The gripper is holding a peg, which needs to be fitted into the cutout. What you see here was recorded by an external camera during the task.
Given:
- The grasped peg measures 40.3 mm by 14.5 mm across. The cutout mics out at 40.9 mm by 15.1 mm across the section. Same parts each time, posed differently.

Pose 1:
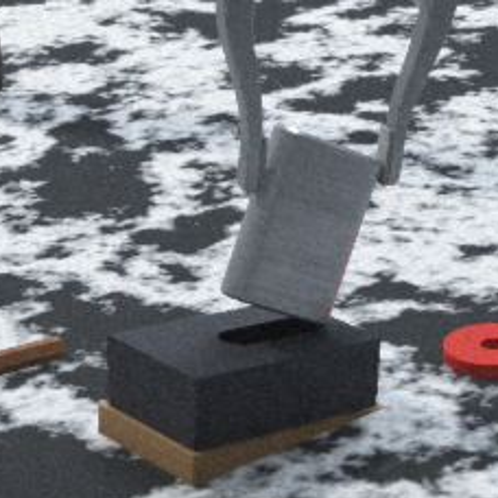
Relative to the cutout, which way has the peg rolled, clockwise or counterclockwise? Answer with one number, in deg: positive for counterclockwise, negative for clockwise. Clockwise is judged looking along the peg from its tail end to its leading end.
-11.1

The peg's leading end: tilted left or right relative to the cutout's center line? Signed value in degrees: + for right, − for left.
-16.4

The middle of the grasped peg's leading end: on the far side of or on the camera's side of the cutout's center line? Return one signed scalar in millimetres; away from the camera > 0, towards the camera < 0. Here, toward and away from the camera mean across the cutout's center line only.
-0.3

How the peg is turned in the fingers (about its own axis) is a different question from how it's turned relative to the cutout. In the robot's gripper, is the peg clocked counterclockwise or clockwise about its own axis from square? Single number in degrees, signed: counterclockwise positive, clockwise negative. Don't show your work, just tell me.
0.5
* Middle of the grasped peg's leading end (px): (273, 309)
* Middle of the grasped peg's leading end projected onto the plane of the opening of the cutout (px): (272, 330)

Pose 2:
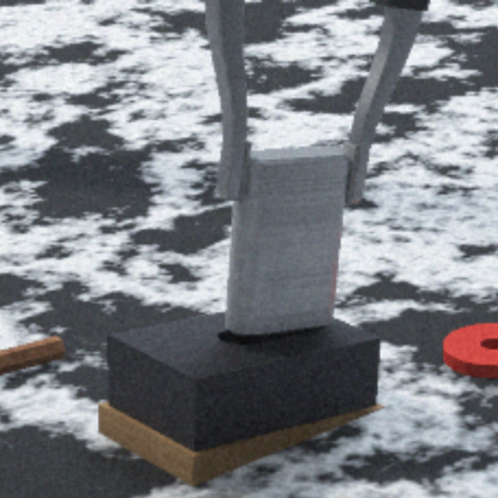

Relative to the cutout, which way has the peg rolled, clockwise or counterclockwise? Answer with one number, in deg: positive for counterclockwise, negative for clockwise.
-2.3

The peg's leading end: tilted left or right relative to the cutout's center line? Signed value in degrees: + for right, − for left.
-2.4

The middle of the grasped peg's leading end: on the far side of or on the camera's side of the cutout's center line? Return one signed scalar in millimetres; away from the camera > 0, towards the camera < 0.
-3.5

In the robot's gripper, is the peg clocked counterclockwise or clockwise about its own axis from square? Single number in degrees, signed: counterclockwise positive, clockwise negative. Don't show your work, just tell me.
0.1
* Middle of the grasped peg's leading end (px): (279, 326)
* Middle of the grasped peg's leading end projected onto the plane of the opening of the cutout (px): (278, 334)
